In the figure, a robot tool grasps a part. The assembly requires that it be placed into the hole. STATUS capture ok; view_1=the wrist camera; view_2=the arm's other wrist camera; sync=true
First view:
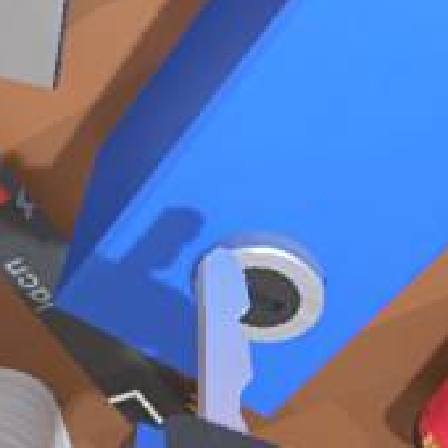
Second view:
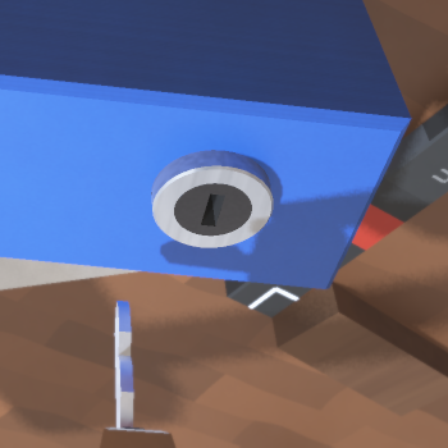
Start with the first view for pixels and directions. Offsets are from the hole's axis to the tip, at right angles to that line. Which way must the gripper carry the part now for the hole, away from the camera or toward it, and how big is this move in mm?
Away from the camera, 18.6 mm.

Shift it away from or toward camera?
Away

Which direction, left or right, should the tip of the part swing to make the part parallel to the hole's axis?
Right

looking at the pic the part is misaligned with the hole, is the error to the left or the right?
to the left

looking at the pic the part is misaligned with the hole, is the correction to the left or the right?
to the right

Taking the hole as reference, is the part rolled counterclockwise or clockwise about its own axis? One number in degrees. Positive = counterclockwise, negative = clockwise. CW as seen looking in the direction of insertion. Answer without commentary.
3

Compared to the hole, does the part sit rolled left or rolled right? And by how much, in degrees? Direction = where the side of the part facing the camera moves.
Left, 3°

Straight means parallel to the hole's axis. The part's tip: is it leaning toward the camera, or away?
toward

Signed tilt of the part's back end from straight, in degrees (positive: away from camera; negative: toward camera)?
+3°
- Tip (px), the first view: [223, 253]
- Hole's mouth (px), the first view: [259, 297]
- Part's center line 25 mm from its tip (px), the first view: [227, 411]
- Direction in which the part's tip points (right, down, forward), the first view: [0.03, -0.52, 0.85]
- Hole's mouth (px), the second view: [212, 210]
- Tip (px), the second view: [122, 305]
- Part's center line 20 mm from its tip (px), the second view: [125, 407]
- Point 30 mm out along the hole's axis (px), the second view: [233, 369]
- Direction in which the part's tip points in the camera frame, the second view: [0.03, -0.52, 0.85]
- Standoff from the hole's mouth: 10.7 mm
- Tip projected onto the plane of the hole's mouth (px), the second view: [121, 255]
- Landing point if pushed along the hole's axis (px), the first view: [229, 202]

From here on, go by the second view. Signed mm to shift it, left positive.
-16.3 mm

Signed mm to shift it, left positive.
-16.3 mm
